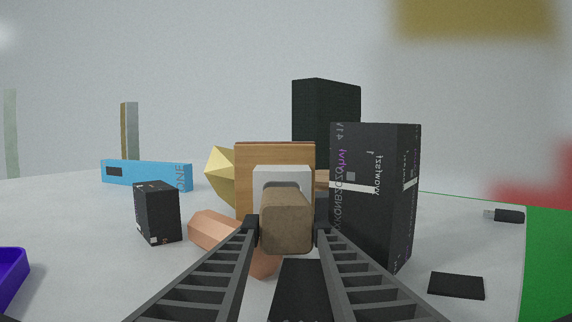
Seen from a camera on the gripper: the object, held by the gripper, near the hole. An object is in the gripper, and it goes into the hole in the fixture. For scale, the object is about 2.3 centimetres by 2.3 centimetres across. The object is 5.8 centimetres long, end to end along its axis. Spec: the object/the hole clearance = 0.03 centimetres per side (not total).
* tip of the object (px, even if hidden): (281, 205)
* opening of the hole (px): (282, 200)
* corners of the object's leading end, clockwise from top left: (264, 188), (299, 188), (299, 222), (264, 222)
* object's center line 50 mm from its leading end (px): (286, 225)
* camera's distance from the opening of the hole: 20.5 cm
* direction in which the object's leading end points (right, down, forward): [-0.05, -0.03, 1.00]
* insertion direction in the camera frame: [0.00, -0.13, 0.99]
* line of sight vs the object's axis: 10.4°
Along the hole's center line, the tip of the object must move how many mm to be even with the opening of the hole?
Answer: Unclear when looking along the axis: probably 5 to 27 mm. A look from the side would settle it.
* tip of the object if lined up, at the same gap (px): (281, 207)
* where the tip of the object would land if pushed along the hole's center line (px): (282, 198)
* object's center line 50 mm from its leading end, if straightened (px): (280, 235)
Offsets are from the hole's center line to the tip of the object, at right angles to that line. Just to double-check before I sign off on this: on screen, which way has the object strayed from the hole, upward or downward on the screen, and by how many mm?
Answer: Upward, 1 mm
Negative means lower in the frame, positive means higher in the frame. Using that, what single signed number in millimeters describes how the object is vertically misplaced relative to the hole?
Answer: +1 mm
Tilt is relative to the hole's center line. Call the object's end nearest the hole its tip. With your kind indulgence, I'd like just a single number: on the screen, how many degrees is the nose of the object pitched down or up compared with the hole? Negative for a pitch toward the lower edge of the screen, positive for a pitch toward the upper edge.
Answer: -5.2°
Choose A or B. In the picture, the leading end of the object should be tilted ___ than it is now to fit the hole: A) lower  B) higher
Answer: B
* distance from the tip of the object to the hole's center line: 1 mm
